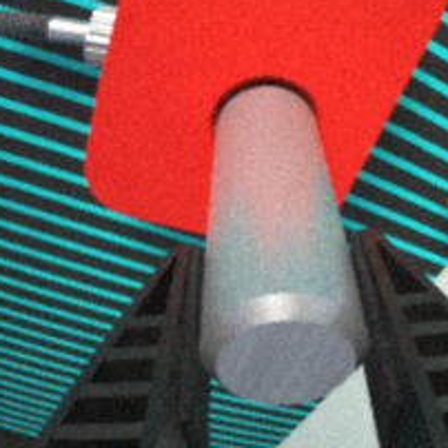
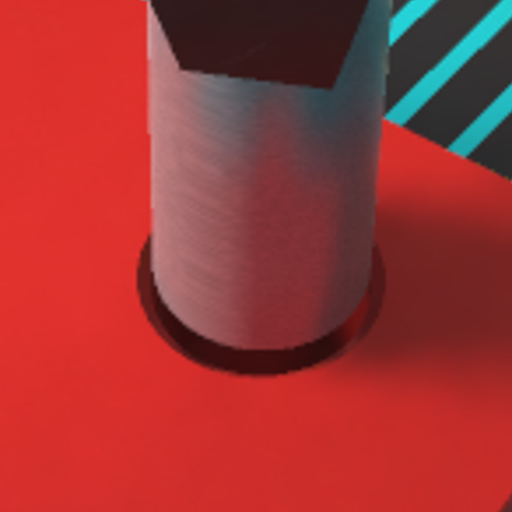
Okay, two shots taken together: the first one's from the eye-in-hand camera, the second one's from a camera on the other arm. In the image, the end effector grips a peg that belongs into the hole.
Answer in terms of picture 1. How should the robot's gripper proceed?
It's lined up and straight, so guide it straight in.
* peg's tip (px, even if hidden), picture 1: [266, 128]
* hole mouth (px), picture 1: [265, 127]
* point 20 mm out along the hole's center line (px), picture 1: [269, 177]
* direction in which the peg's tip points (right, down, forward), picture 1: [-0.07, -0.68, 0.73]
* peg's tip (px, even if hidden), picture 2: [261, 274]
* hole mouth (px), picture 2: [261, 276]
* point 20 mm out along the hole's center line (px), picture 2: [266, 137]
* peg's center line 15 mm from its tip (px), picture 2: [264, 172]
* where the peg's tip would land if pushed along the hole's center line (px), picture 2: [261, 275]
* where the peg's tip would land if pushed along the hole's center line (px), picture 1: [266, 127]
